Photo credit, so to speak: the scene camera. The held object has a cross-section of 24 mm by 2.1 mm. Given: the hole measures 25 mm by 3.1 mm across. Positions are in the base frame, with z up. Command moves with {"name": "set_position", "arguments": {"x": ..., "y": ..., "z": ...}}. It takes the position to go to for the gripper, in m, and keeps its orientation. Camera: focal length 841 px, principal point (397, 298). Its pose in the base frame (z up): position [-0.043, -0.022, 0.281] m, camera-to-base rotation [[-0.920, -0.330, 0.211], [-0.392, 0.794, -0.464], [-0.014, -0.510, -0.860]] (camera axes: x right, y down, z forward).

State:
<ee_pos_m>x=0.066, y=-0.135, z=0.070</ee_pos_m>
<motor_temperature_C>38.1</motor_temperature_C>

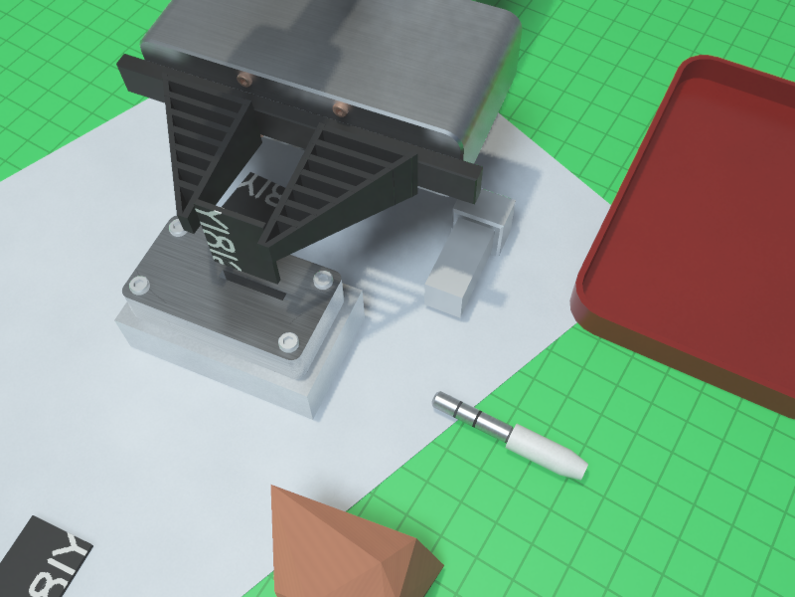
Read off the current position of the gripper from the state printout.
x=0.066, y=-0.135, z=0.070
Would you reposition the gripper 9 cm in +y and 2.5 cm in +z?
{"name": "set_position", "arguments": {"x": 0.066, "y": -0.045, "z": 0.095}}
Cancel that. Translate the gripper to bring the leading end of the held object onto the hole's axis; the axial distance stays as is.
{"name": "set_position", "arguments": {"x": 0.066, "y": -0.135, "z": 0.070}}
